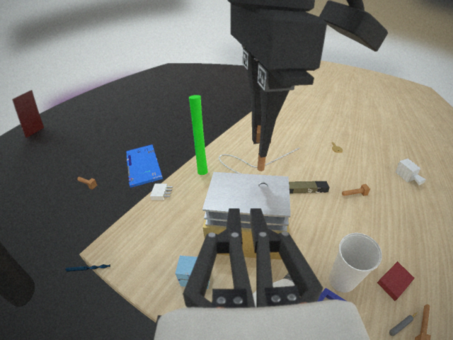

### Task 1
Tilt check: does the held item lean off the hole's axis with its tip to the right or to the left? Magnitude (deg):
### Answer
Left, 2 degrees
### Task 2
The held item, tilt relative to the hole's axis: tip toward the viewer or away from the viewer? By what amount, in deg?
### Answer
Away, 5 degrees
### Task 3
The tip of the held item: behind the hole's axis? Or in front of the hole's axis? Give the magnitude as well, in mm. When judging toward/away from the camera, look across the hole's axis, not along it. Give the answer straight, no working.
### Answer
Behind, 7.4 mm
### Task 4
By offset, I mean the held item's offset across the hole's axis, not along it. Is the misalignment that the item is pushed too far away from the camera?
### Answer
Yes
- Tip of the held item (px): [260, 169]
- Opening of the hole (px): [263, 185]
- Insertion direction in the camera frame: [0.05, 0.77, 0.63]
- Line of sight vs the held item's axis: 46 degrees
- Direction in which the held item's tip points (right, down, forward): [0.03, 0.71, 0.70]
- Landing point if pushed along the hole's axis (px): [260, 180]
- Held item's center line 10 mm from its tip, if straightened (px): [261, 162]
